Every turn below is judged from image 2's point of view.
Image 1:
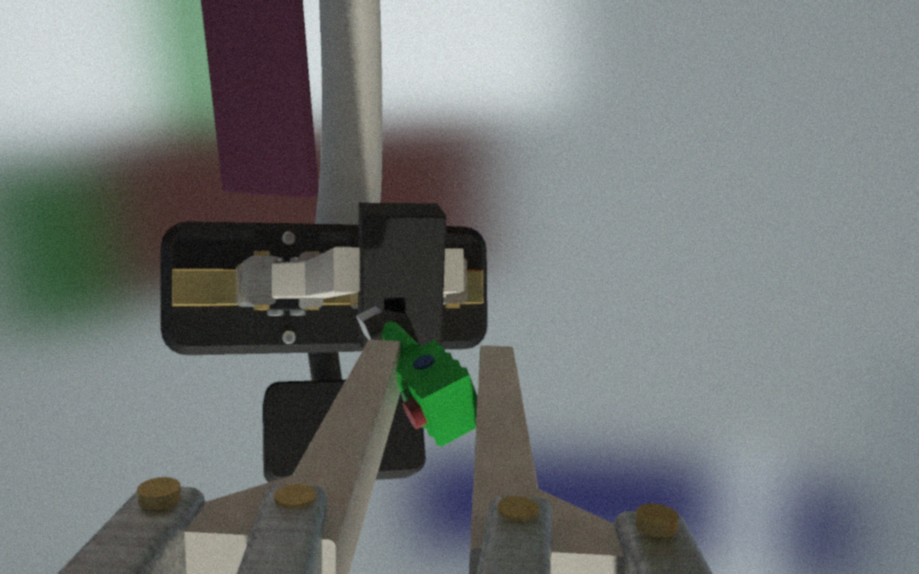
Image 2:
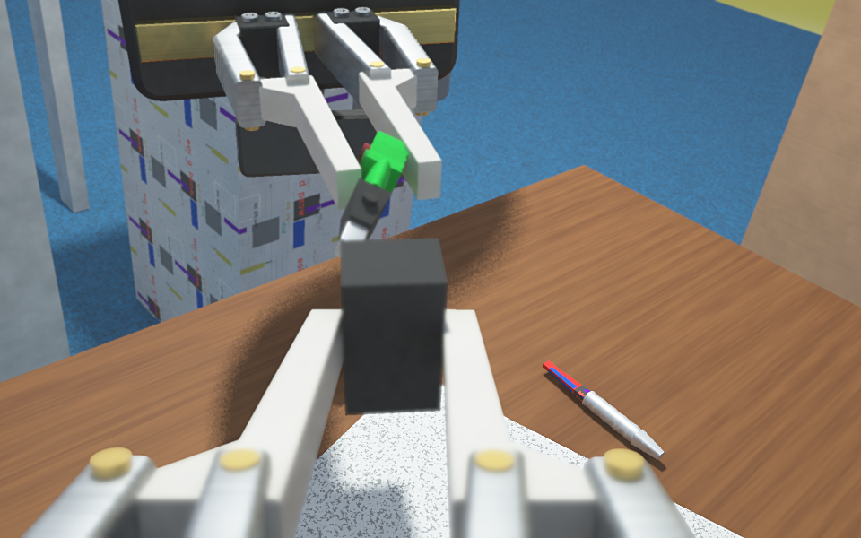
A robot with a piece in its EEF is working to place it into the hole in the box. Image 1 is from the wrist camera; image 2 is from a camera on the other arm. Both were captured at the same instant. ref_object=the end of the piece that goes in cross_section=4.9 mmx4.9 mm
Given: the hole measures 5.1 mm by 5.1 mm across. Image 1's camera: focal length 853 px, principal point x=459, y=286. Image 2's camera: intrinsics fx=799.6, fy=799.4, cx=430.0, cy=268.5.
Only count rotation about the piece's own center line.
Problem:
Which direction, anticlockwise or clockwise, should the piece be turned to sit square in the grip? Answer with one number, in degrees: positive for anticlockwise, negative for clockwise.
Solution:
21.9
